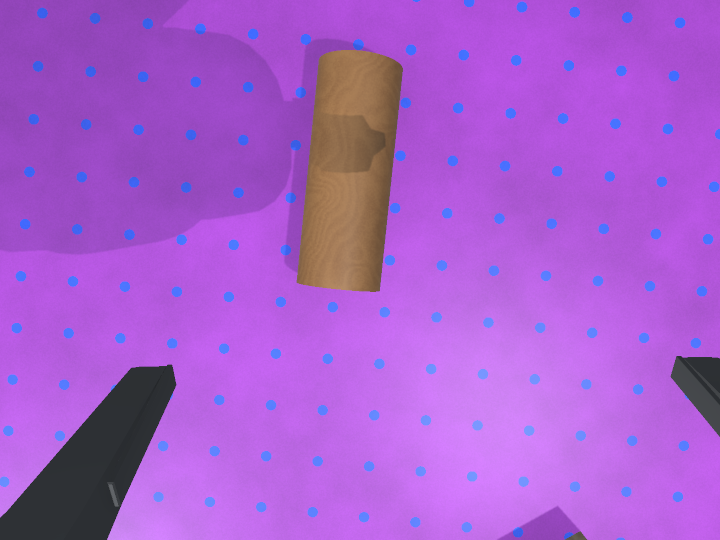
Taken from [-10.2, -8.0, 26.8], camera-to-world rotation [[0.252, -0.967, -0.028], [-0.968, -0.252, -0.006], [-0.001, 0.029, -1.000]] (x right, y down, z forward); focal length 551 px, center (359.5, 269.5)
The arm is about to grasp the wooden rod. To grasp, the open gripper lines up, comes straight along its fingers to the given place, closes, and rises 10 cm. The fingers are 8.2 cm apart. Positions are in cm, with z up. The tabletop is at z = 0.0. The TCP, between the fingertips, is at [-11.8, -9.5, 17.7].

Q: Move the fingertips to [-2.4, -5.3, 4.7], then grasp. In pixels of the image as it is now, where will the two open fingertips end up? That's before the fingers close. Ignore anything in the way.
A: [241, 48] and [448, 44]

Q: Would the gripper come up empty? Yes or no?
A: Yes
